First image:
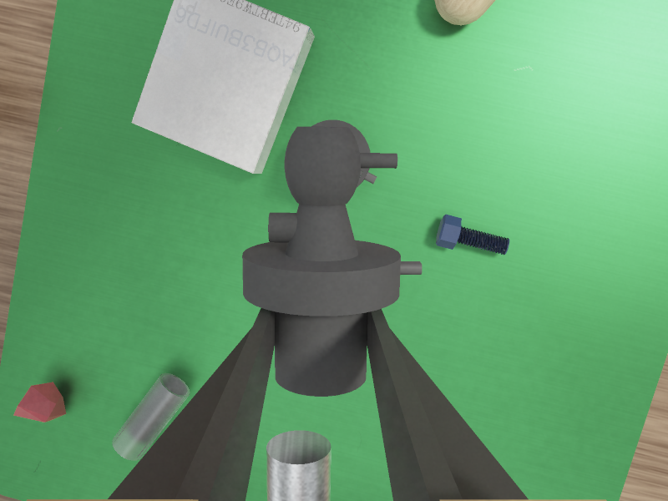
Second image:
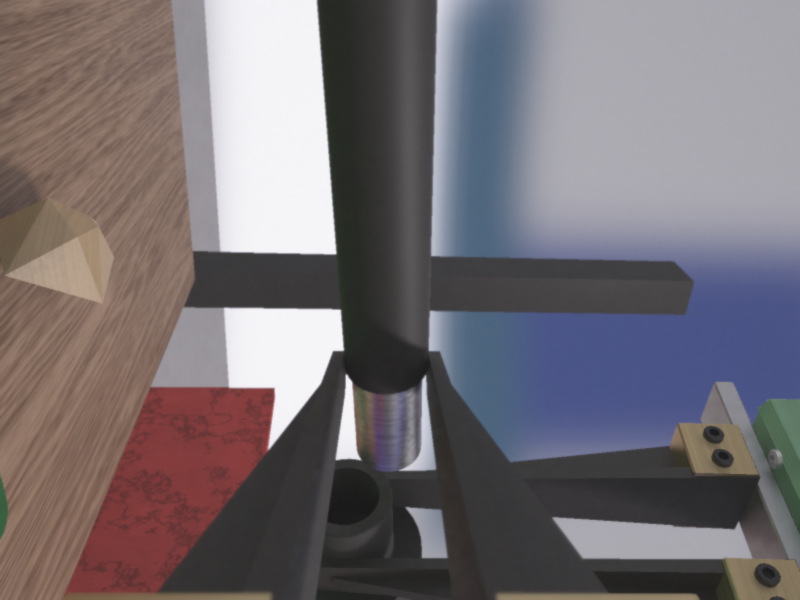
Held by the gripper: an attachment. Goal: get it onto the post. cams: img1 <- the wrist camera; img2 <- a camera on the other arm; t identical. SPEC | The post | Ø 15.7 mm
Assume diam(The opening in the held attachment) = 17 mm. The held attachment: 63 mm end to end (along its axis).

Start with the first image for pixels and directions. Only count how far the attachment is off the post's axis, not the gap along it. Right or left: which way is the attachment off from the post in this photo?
It's off to the right.
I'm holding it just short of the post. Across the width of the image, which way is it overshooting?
To the right.
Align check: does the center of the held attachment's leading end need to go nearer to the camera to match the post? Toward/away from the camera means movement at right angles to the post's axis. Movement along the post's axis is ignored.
Yes
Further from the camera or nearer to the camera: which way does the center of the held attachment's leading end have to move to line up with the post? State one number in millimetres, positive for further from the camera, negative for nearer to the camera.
-10.6
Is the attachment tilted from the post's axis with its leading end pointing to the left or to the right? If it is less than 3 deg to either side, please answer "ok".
ok
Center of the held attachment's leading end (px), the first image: (320,376)
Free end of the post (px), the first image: (298,446)
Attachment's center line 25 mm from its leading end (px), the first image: (321,282)
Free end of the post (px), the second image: (388,445)
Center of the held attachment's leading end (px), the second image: (345,495)
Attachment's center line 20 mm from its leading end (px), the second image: (349,541)
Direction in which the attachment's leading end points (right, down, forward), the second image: [-0.01, -0.78, -0.63]
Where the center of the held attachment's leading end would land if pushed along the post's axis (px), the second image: (342,461)
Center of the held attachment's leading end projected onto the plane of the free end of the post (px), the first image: (320,424)
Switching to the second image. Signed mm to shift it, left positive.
-11.3 mm
